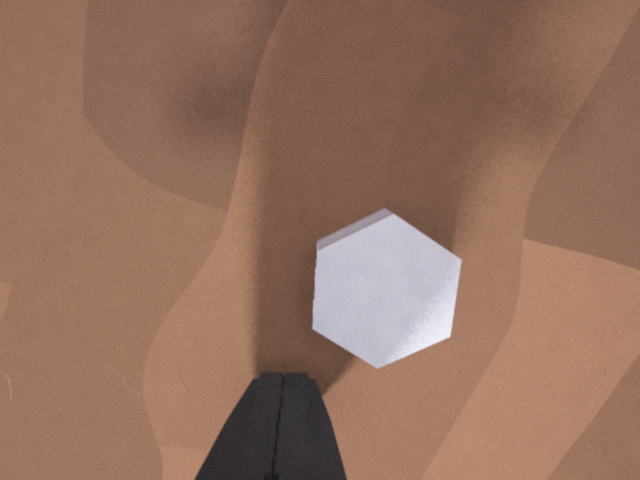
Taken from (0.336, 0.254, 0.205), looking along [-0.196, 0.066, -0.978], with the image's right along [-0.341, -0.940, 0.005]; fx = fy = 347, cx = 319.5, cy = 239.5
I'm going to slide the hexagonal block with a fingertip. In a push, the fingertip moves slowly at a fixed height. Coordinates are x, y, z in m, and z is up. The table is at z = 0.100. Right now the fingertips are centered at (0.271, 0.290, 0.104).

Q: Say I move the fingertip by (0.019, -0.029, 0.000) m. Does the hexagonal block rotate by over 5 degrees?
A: No
